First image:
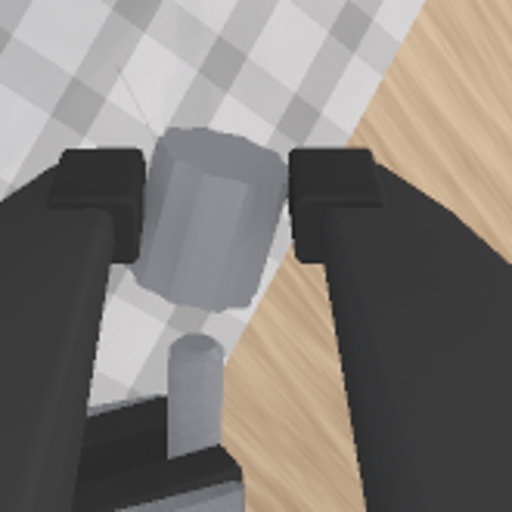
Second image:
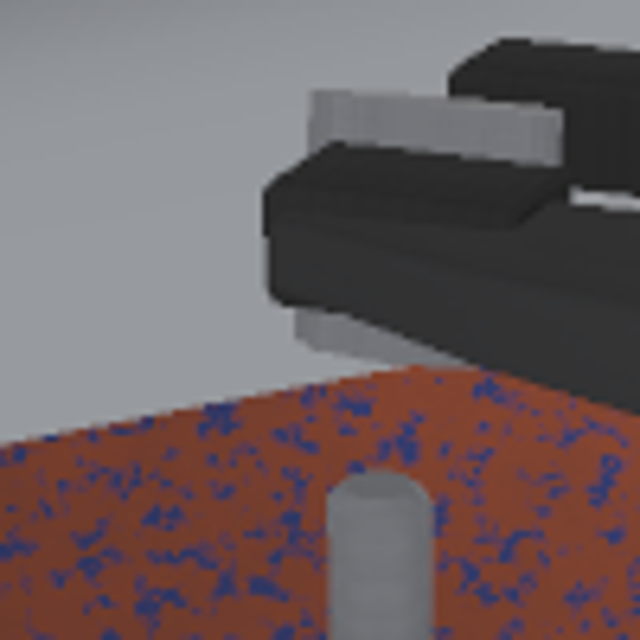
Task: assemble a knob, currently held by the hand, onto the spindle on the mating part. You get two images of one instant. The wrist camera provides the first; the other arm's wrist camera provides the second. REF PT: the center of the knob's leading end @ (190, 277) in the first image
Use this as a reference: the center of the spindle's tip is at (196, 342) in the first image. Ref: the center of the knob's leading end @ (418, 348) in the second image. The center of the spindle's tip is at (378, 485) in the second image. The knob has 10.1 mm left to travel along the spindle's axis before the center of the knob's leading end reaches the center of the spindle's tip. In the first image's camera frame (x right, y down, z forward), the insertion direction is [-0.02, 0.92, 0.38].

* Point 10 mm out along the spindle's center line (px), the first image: (198, 266)
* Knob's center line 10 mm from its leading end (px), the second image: (430, 187)
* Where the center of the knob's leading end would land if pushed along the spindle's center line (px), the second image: (419, 498)
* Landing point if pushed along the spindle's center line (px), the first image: (189, 356)

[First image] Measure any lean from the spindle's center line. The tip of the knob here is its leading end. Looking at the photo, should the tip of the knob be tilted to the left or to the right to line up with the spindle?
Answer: To the right.

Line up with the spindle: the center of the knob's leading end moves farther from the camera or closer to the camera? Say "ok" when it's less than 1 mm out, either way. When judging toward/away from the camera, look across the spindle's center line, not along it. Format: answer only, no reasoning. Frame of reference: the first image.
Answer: Farther

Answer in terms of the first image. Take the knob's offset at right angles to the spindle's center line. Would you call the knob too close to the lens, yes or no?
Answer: Yes

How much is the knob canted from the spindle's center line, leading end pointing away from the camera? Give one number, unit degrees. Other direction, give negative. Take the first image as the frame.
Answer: -0.7

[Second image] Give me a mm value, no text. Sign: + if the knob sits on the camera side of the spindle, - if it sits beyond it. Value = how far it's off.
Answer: 2.2

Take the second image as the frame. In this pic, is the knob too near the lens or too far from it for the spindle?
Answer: Too near
